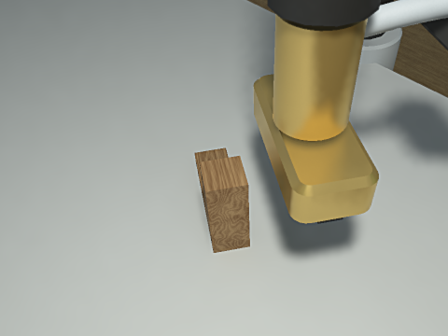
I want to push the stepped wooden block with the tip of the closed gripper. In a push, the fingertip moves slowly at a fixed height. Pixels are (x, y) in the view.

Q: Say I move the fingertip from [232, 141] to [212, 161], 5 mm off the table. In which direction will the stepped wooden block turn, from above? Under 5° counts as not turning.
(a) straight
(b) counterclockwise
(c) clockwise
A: b
